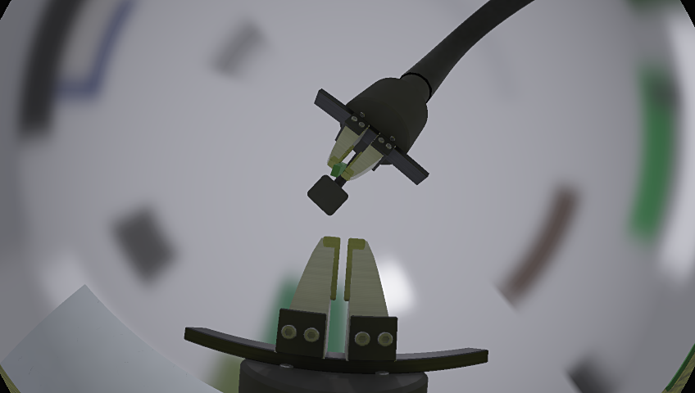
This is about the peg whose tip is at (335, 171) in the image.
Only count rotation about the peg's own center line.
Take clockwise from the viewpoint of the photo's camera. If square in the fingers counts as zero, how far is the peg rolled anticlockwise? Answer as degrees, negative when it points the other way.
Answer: +18
